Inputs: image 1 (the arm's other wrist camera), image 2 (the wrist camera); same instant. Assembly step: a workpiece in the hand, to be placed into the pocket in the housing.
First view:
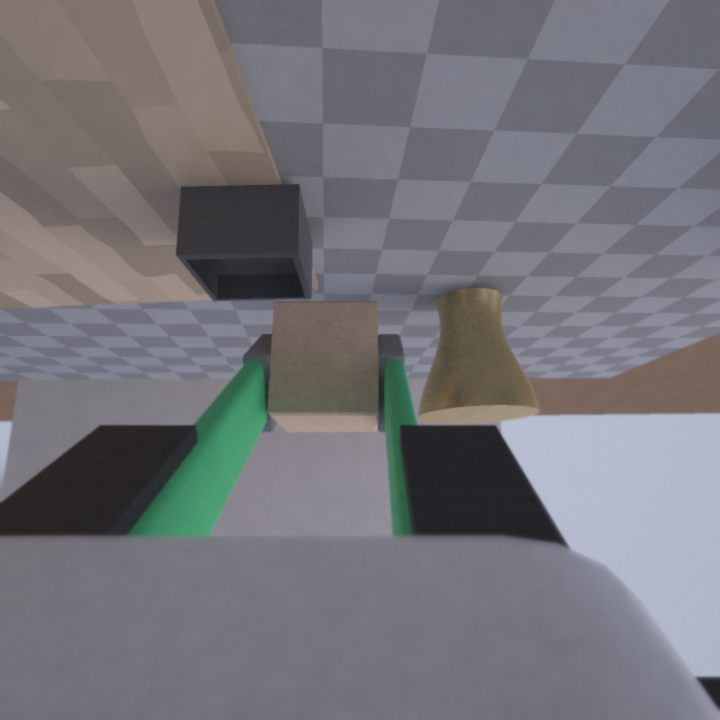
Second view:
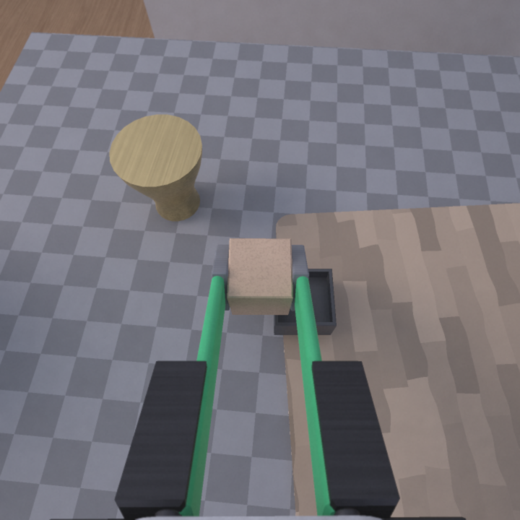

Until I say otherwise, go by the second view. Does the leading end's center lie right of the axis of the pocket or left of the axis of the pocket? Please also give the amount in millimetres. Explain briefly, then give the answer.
Leading end at (260, 288), pocket at (304, 296)
Gap along the axis ≈ 12.5 mm
Pushed straight in, it lands at (260, 296)
Its miss has a component of 43.0 px left
Scale that way ≈ 1.92 px/mm
Offset = 43.0 / 1.92 = 22.4 mm
So: 22.4 mm left
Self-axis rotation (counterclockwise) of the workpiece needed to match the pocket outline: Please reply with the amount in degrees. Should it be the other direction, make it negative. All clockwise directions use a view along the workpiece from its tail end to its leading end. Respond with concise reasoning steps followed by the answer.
Across its leading end, its midline runs from (234, 288) to (286, 288)
Matched to the pocket, that would run from (234, 288) to (286, 288)
So it's rolled about 0°
So: 0
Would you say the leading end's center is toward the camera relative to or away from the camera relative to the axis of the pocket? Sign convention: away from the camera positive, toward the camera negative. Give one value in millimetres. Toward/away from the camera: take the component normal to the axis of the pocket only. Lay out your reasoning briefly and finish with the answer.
The second view: leading end at (260, 288), pocket at (304, 296)
The first view: leading end at (329, 319), pocket at (251, 280)
Let g be the gap along the axis, d the offset away from the second view's camera, and s the offset to the right in the second view
s ≈ -22.4 mm
In the second view it looks -2.1 mm out along the axis: 0.33 g + 0.93 d + 0.16 s = -2.1
In the first view it looks 9.2 mm out along the axis: 0.92 g + 0.4 d + 0.05 s = 9.2
Solving: g = 12.4 mm, d = -2.8 mm
So: -2.8
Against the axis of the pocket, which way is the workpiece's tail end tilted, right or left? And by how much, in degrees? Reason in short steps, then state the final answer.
Leading end at (260, 288)
20 mm back along its center line: (260, 274)
If it were straight, that would be at (259, 273)
The difference has a component of 1.3 px right
At about 2.27 px/mm, that's 1.3 / 2.27 = 0.6 mm
Its tail end leans asin(0.6 / 20) = 2° that way, so its leading end points left
So: 2° right
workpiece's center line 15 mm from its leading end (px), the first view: (328, 370)
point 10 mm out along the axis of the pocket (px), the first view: (249, 313)
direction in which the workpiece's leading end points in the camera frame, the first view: [0.00, -0.96, 0.28]
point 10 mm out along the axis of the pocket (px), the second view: (305, 289)
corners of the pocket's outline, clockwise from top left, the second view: (277, 271), (328, 271), (332, 322), (277, 322)
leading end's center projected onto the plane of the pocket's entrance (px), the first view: (329, 278)
